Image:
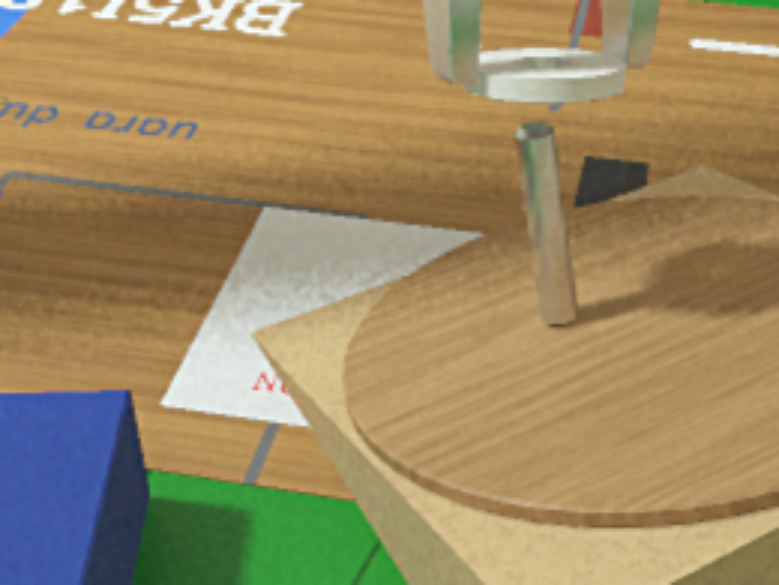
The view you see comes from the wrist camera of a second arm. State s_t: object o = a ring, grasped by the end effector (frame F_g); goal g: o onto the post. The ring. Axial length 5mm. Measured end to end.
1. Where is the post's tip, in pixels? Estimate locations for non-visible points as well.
x=533, y=125
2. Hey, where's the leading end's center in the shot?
x=543, y=86
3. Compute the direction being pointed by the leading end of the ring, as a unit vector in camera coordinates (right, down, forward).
[0.00, 0.98, 0.21]
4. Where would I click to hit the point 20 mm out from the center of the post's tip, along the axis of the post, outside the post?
x=520, y=27
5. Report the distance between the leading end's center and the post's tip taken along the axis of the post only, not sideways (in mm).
7.5 mm
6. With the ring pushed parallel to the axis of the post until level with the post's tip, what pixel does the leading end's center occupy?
x=548, y=122
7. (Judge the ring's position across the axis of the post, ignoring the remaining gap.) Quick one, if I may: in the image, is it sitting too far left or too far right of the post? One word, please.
right
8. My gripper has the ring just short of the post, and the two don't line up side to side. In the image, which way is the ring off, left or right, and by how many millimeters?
Right, 2.9 mm
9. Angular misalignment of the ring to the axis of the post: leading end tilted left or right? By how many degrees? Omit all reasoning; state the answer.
Left, 8.1 deg
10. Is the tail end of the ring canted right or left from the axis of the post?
Right
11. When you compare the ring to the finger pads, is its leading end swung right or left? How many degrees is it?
Unclear from this view: somewhere between 7.0 deg left and 26.0 deg right. I'd look again from closer, or from another side.
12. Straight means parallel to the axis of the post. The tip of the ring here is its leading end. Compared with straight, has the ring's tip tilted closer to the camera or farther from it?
Closer to the camera.
